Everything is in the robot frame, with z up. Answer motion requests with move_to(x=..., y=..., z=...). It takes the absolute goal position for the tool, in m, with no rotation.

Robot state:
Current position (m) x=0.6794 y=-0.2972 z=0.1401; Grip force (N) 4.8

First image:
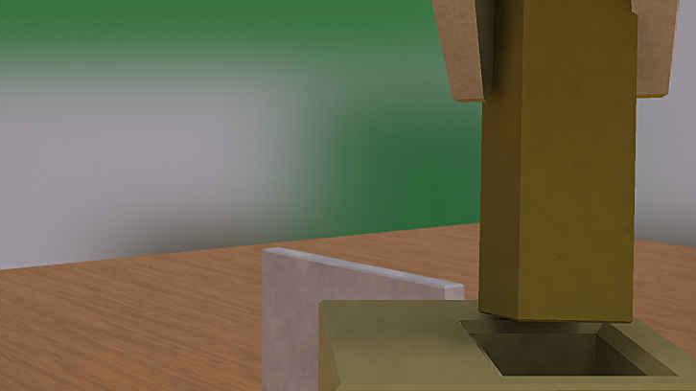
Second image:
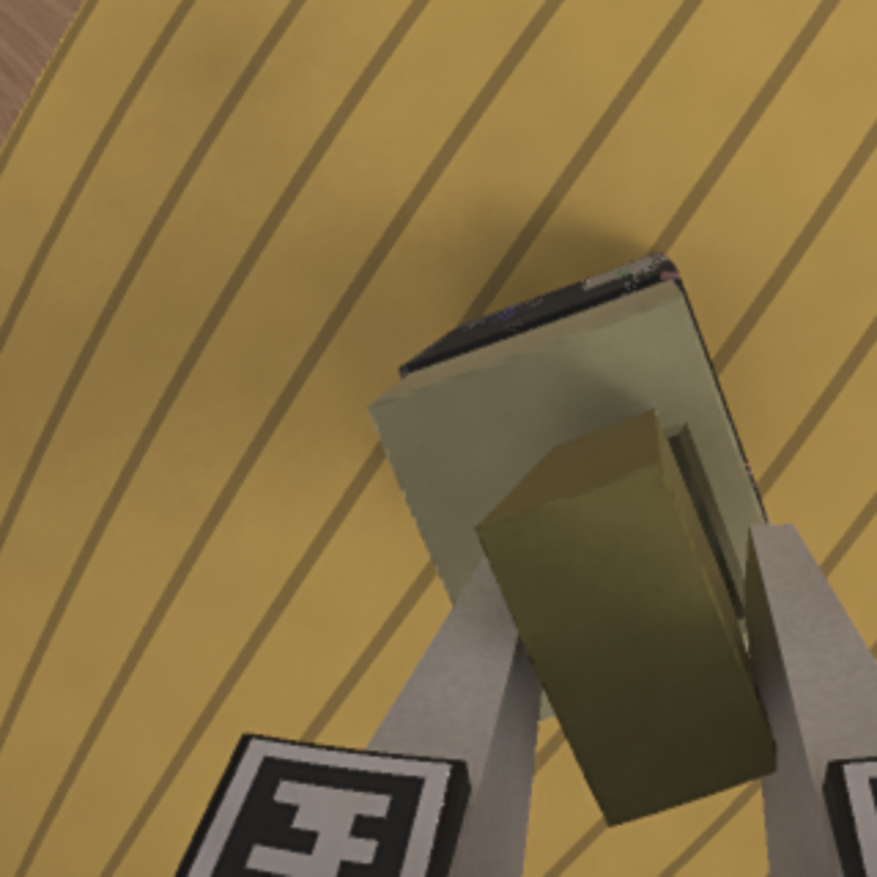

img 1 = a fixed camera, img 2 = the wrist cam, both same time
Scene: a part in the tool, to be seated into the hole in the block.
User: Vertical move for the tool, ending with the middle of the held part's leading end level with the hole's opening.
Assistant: move_to(x=0.6794, y=-0.2972, z=0.1373)

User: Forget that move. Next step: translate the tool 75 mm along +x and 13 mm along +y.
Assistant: move_to(x=0.7544, y=-0.2842, z=0.1401)
